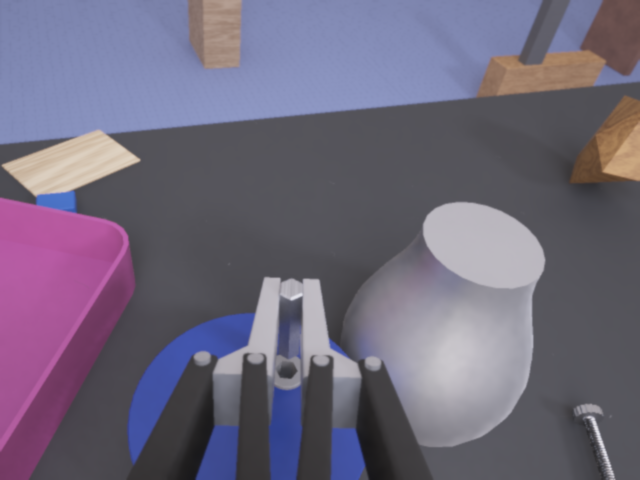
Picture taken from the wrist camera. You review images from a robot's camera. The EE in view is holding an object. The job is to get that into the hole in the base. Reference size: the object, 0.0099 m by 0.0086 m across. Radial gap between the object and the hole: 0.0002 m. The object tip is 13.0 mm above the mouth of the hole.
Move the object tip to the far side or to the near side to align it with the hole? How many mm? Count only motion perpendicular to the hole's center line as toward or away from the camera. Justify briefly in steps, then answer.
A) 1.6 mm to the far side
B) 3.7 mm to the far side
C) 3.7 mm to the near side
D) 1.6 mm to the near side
Lower end at (288, 350), hole at (286, 369)
Gap along the axis ≈ 13.0 mm
Pushed straight in, it lands at (286, 366)
Its miss has a component of 3.1 px to the far side
Scale that way ≈ 1.93 px/mm
Offset = 3.1 / 1.93 = 1.6 mm
Answer: D

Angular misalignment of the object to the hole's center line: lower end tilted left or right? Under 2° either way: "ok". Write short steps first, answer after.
Lower end at (288, 350)
30 mm back along its center line: (290, 312)
If it were straight, that would be at (295, 306)
The difference has a component of 4.5 px left
At about 2.55 px/mm, that's 4.5 / 2.55 = 1.8 mm
Its back end leans asin(1.8 / 30) = 3° that way, so its lower end points right
Answer: Right

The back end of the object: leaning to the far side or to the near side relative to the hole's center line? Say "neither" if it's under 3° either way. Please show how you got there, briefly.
If it were straight, the object would be seen about 35° from end-on
It's seen about 29° from end-on
Its back end leans 35 - 29 = 6° to the near side, so its lower end points to the far side
Answer: Near side
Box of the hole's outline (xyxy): [275, 360, 297, 378]
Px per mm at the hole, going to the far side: 1.9
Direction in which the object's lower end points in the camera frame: [-0.07, 0.65, 0.76]
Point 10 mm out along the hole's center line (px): (288, 357)
